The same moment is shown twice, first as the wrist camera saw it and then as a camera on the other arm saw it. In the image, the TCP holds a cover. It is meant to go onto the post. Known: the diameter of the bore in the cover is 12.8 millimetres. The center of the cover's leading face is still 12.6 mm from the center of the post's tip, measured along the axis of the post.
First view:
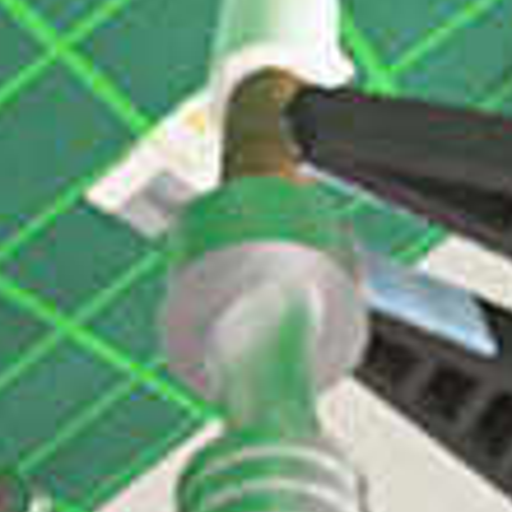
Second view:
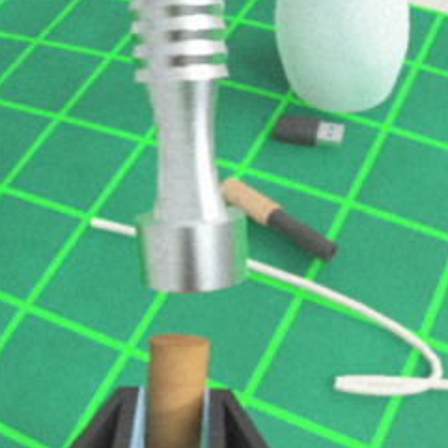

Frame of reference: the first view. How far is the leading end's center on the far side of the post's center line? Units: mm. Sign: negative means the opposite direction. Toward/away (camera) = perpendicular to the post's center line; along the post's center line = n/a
-2.3
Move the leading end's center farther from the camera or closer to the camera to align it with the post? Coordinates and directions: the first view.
Farther
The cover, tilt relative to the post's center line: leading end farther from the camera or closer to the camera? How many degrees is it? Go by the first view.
10° closer
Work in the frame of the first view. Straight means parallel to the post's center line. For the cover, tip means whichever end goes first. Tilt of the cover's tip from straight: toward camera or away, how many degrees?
Toward, 10°
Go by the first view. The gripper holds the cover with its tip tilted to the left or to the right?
The tip is tilted to the left.
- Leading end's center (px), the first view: [259, 260]
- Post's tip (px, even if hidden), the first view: [262, 233]
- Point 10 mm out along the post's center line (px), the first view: [259, 270]
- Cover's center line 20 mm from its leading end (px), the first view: [265, 374]
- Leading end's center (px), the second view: [193, 277]
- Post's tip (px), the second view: [179, 340]
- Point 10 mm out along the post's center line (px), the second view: [182, 290]
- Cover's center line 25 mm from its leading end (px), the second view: [185, 150]
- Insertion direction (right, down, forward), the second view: [-0.06, 0.97, 0.25]
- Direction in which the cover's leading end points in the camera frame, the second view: [0.07, 0.93, 0.37]
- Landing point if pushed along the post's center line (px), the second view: [189, 339]
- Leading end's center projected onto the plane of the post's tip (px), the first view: [262, 215]
